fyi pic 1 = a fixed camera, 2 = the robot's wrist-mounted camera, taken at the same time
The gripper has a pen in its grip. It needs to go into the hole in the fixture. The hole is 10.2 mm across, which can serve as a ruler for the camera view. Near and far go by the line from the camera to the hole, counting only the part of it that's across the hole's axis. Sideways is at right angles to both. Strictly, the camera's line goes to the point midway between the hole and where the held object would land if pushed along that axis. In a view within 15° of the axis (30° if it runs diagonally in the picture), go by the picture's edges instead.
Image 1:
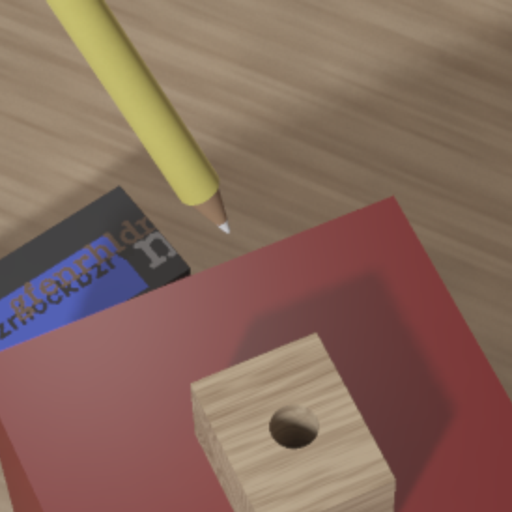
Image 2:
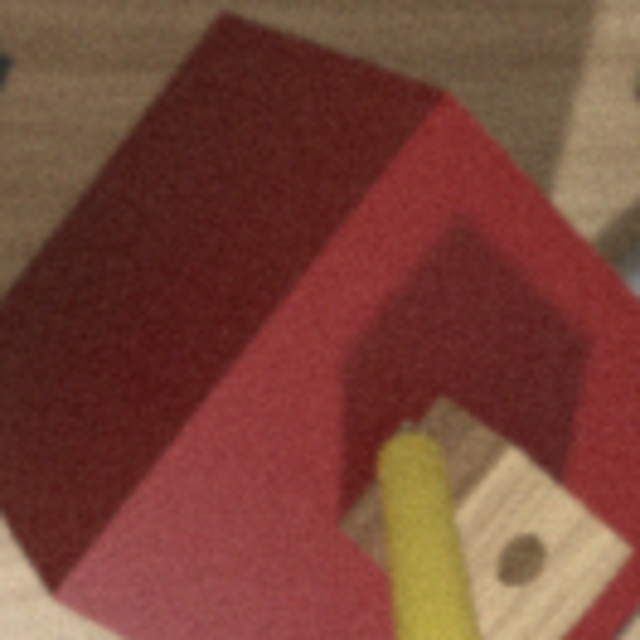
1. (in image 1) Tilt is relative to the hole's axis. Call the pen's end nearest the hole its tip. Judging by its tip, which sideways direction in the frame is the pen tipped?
Right
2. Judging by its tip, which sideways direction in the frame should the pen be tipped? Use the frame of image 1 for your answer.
Left
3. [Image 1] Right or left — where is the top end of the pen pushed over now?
It is pushed over to the left.
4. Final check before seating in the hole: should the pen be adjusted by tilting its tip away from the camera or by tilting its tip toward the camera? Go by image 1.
It should be adjusted by tilting its tip 12° away from the camera.
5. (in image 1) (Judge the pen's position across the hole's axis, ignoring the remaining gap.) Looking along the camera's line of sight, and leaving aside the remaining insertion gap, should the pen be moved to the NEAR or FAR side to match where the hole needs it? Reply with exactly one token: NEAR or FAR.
NEAR
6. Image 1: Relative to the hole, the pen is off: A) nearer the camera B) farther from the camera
B
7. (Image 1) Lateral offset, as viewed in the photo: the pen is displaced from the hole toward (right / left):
Left
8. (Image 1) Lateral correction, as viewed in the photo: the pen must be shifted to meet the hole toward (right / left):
Right
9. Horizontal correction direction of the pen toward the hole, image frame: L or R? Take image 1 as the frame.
R
